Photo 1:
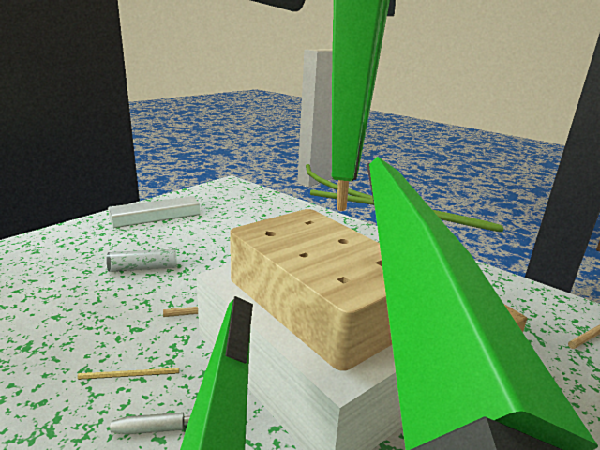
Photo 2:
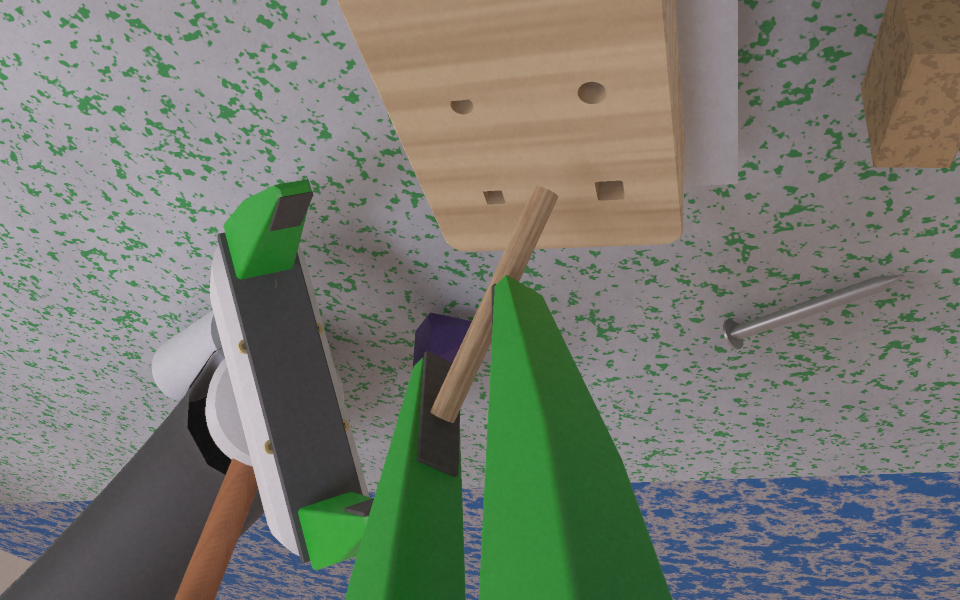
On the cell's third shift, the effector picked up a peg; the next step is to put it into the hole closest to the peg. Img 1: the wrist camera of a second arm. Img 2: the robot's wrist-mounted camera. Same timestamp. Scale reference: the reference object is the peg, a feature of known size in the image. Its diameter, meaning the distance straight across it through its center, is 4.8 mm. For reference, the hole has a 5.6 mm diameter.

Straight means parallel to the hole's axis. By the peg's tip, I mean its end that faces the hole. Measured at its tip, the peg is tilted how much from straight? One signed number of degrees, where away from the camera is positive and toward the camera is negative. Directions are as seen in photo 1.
+34°
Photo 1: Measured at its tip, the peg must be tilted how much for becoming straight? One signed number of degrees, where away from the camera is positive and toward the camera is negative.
-34°
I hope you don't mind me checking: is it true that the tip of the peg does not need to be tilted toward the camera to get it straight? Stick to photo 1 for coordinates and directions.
No
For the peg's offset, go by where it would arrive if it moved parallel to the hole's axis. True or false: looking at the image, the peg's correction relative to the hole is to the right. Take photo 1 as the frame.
True
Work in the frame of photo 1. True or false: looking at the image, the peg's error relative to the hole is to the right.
False
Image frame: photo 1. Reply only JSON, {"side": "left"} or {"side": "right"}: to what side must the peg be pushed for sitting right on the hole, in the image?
{"side": "right"}
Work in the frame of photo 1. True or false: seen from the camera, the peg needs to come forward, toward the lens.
False
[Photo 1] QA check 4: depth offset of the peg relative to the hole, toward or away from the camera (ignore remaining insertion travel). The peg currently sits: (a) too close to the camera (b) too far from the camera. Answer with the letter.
a
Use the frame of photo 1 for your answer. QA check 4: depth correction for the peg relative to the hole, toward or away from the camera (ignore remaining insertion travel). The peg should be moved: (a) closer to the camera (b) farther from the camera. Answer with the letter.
b
